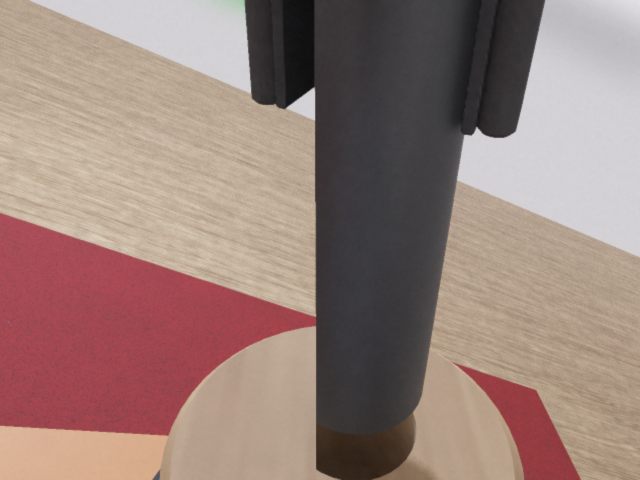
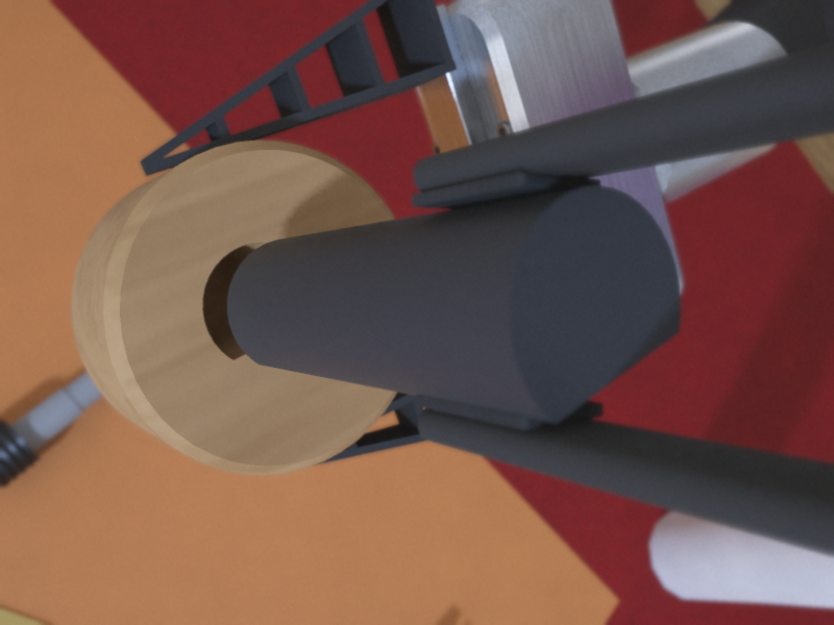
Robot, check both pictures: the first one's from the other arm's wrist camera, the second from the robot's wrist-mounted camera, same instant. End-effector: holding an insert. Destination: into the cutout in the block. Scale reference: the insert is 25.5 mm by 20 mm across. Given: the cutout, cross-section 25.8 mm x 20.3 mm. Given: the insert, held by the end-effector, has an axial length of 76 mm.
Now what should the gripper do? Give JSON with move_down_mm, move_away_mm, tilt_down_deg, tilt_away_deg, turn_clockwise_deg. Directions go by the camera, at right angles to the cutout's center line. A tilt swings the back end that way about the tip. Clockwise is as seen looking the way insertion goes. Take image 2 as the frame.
{"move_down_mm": 0.0, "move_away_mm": 0.0, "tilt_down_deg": 0, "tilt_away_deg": 0, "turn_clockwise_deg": 0}
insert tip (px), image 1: x=354, y=376
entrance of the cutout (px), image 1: x=352, y=422
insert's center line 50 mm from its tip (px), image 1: x=369, y=123
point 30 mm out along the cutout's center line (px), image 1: x=358, y=310
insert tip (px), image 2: x=292, y=305
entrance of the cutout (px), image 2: x=265, y=305
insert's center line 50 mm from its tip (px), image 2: x=451, y=308
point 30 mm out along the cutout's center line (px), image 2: x=333, y=306
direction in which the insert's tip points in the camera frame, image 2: [-0.56, -0.01, 0.83]
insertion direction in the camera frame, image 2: [-0.56, -0.01, 0.83]
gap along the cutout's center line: 13.5 mm
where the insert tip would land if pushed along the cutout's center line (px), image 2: x=265, y=305
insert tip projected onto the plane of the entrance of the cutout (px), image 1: x=352, y=422
